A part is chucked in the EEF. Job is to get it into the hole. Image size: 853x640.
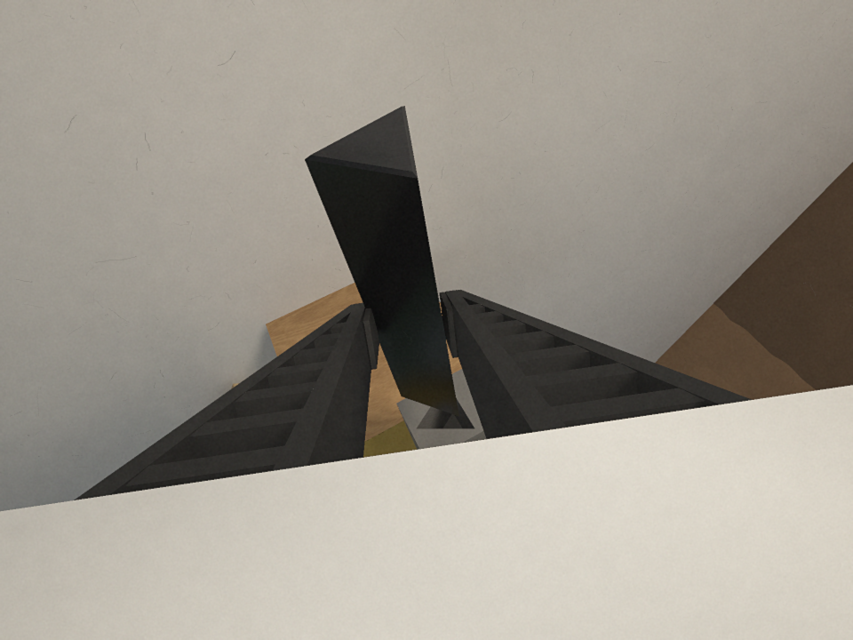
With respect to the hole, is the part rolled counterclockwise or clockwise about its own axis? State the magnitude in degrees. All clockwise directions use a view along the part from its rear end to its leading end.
20 deg clockwise

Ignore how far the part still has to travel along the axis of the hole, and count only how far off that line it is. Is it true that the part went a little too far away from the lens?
No

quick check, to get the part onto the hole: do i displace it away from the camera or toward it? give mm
away from the camera, 0.8 mm
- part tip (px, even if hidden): x=436, y=391
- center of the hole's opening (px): x=445, y=412
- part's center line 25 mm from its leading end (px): x=428, y=356
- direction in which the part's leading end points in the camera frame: [0.13, 0.57, 0.81]

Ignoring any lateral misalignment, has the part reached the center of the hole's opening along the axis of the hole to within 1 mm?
no
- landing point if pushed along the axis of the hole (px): x=442, y=415
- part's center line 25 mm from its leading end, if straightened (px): x=427, y=356
